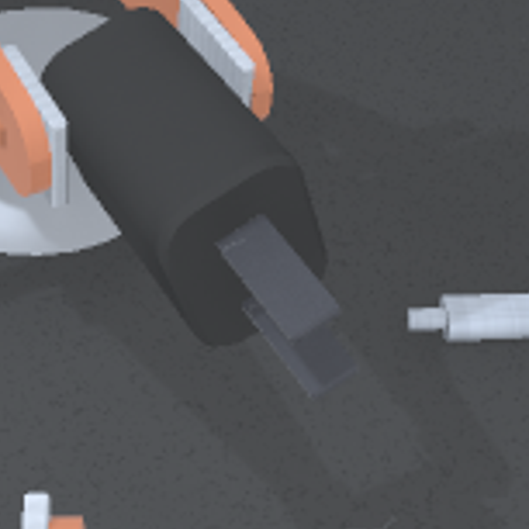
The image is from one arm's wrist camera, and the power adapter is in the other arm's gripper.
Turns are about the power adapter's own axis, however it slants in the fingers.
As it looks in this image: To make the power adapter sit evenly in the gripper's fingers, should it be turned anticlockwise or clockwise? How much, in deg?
19° clockwise
